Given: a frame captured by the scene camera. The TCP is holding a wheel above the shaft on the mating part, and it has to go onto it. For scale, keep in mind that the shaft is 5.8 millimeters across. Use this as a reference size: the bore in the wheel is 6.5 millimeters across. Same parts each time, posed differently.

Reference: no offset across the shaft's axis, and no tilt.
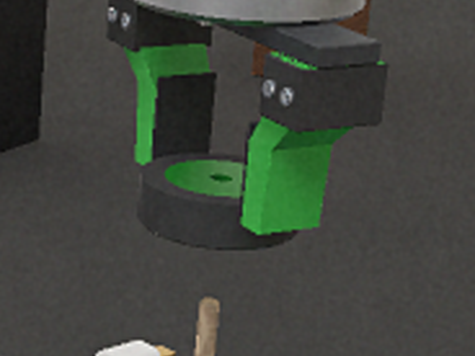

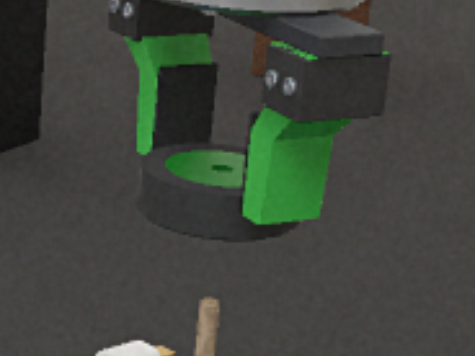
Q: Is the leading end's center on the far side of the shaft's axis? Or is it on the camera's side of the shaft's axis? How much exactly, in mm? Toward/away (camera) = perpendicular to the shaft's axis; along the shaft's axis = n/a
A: Camera's side, 0.1 mm
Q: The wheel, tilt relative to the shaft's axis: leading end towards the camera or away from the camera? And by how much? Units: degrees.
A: 0 deg
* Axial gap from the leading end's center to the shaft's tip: 27.7 mm

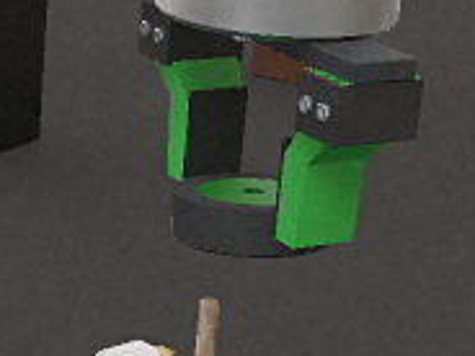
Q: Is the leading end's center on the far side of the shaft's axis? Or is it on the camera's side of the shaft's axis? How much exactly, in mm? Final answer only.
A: Far side, 1.9 mm
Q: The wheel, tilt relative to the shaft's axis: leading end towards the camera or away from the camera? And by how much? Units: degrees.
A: Towards, 5 deg
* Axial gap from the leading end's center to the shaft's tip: 20.7 mm

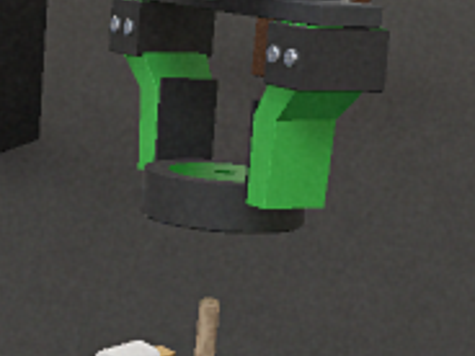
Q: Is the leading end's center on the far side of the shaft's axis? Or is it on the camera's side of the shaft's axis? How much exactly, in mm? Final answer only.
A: Camera's side, 0.1 mm
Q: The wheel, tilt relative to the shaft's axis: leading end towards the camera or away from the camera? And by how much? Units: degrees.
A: Towards, 9 deg
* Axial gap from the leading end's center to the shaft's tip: 26.2 mm

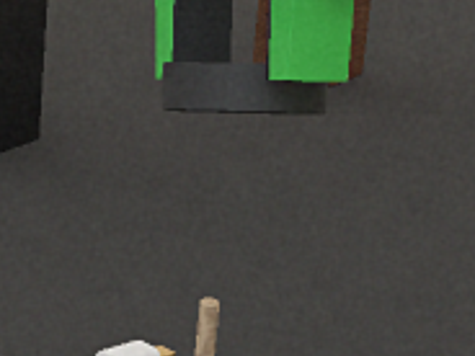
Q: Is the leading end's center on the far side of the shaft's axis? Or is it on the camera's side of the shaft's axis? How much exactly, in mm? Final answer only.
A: Far side, 2.1 mm
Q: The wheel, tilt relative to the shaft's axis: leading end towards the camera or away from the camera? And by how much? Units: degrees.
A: Towards, 15 deg
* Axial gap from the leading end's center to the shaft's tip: 58.1 mm

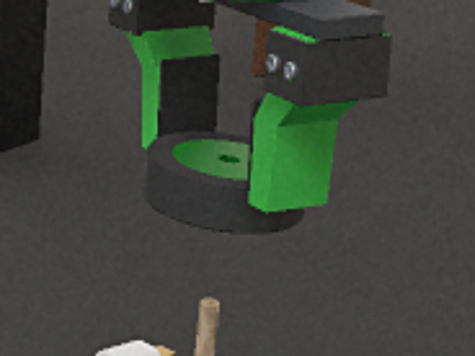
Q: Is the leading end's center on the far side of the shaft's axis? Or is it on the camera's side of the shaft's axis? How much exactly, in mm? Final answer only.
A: Camera's side, 1.3 mm
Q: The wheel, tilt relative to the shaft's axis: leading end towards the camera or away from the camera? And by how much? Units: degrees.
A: Away, 1 deg
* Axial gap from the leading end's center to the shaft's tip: 31.1 mm

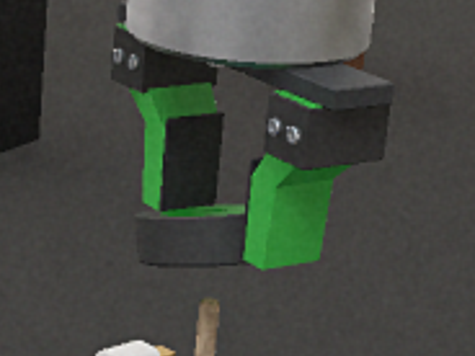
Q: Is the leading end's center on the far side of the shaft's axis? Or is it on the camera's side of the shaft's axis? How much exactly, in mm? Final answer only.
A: Camera's side, 1.7 mm
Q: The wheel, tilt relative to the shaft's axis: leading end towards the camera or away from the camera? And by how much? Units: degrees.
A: Towards, 14 deg
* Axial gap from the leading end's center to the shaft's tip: 14.7 mm

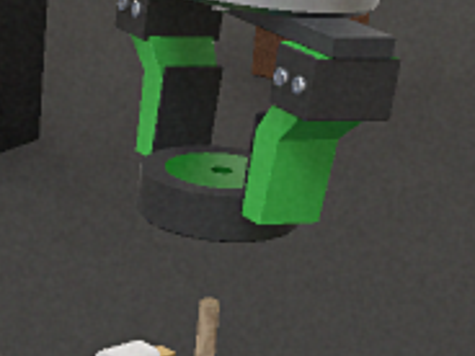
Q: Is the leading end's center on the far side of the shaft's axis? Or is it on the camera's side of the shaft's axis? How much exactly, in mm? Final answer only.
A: Camera's side, 0.3 mm
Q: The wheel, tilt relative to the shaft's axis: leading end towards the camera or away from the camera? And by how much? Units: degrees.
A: 0 deg
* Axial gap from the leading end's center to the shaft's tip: 27.2 mm
